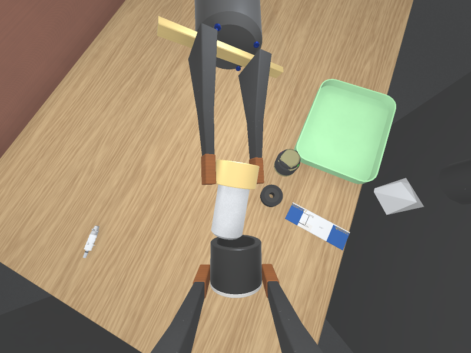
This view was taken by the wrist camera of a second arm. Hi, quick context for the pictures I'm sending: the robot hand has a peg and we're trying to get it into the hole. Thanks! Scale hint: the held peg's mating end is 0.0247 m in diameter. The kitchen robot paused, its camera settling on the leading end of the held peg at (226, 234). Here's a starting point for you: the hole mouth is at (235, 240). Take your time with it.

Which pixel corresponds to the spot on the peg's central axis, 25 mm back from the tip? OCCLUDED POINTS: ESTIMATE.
(231, 202)

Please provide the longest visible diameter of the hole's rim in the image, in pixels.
40

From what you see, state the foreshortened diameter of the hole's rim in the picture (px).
12

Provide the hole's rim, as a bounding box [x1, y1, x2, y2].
[216, 235, 255, 247]

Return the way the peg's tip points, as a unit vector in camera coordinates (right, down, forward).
[-0.16, 0.99, 0.04]

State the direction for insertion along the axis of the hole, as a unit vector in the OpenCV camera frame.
[0.00, 1.00, -0.07]

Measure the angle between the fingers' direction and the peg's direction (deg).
14

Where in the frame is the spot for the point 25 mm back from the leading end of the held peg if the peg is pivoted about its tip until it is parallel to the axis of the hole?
(226, 202)

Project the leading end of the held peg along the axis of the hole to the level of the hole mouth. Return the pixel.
(226, 238)

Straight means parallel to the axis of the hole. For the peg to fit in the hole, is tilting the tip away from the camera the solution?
No

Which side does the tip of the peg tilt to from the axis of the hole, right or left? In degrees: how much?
9° left

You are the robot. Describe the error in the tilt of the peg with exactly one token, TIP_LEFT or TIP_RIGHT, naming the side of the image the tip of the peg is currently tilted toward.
TIP_LEFT

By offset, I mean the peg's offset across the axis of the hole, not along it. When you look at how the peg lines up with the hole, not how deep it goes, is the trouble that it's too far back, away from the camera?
Yes

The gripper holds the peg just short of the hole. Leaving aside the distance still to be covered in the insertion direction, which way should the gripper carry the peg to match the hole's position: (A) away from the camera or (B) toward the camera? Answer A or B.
B
